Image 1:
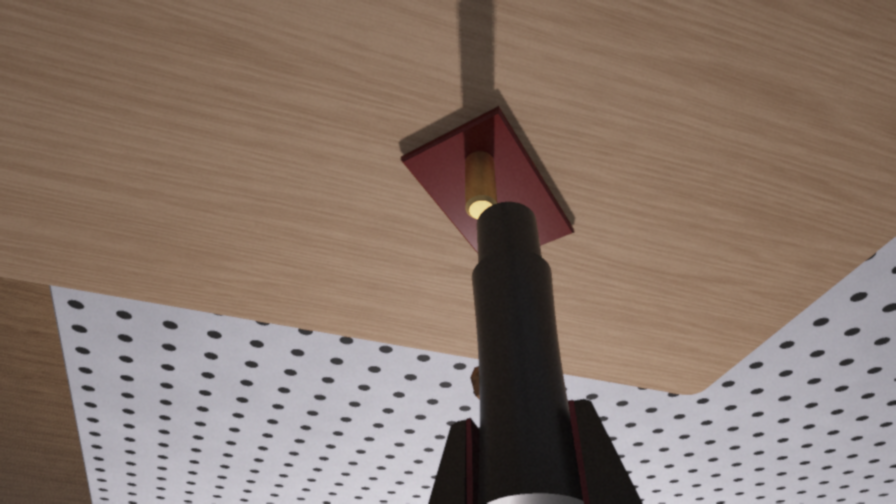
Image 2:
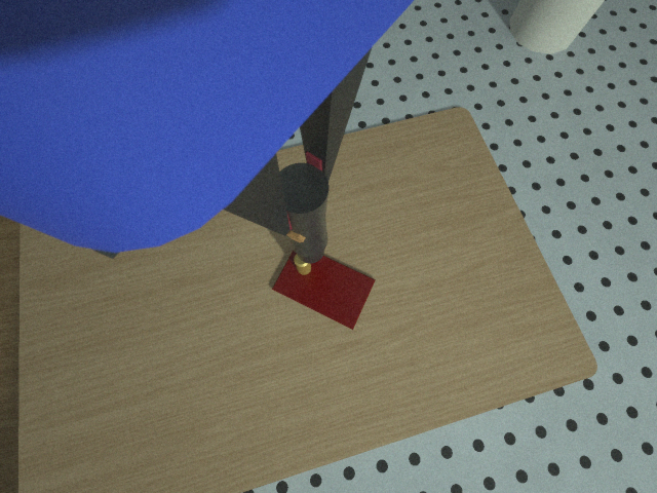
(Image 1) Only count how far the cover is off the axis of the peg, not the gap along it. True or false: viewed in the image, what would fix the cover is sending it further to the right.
False
